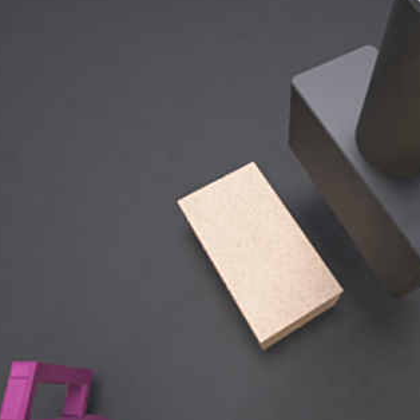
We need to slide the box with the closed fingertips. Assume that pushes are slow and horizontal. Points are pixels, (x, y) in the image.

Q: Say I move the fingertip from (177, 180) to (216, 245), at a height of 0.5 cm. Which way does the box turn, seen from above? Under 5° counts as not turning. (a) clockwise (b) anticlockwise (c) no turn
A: b
